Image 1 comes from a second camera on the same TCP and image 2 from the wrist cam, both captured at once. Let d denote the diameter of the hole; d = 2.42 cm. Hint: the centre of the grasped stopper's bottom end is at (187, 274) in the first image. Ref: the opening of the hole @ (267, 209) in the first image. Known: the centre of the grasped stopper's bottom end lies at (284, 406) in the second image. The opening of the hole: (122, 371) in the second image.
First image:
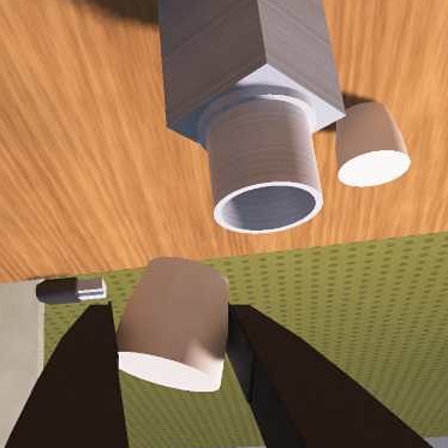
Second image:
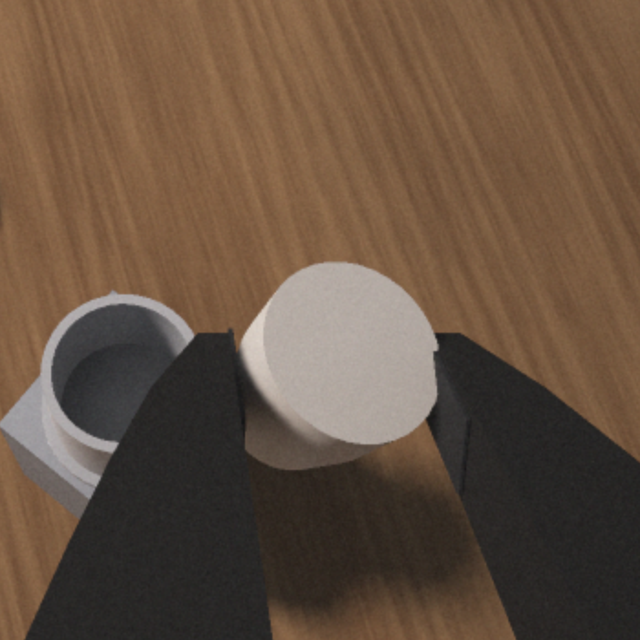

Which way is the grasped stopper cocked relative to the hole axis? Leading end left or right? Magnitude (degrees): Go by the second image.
17 deg left
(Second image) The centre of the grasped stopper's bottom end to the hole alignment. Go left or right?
Left
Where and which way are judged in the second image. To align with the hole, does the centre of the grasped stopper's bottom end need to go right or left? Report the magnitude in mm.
25 mm left
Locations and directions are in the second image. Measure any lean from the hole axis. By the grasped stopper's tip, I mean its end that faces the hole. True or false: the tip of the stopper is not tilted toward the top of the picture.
True
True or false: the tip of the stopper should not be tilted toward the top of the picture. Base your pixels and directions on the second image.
False
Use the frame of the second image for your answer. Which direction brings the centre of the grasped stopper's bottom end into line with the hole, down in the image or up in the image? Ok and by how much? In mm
12 mm up
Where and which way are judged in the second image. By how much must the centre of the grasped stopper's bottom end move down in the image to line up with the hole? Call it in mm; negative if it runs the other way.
-12
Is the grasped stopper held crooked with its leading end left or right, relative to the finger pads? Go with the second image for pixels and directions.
Left
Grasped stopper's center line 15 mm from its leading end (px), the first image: (172, 335)
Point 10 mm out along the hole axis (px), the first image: (272, 243)
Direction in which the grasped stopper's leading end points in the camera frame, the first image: [0.29, -0.89, 0.35]
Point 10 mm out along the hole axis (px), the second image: (120, 355)
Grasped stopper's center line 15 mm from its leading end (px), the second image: (326, 372)
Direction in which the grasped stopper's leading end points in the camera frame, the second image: [-0.29, 0.43, 0.86]
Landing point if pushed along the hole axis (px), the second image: (269, 441)
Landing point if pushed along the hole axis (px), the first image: (180, 185)
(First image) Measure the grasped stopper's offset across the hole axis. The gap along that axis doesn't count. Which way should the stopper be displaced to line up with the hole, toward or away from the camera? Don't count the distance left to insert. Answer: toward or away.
away
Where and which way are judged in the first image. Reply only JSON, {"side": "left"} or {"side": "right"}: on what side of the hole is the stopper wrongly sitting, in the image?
{"side": "left"}
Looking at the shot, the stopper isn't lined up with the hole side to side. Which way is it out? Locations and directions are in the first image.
Left
